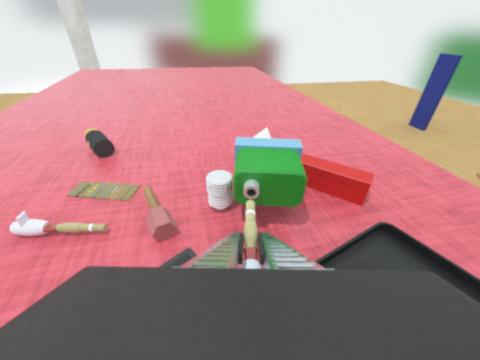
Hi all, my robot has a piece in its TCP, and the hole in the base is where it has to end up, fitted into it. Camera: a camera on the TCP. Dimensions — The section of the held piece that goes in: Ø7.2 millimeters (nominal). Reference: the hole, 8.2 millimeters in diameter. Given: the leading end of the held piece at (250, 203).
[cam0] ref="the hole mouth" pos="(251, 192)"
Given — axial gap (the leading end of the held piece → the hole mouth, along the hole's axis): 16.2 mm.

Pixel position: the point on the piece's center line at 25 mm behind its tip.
(250, 226)
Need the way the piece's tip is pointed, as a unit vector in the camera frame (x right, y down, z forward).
[0.03, -0.59, 0.81]
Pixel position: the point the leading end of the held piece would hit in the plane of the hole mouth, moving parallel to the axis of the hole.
(250, 191)
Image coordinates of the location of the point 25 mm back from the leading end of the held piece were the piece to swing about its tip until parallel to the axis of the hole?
(249, 225)
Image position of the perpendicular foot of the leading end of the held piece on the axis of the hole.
(251, 204)
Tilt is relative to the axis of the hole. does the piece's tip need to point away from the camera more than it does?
yes
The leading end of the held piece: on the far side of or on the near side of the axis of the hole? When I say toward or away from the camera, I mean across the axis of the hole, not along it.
near side
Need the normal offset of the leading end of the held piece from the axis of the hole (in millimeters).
2
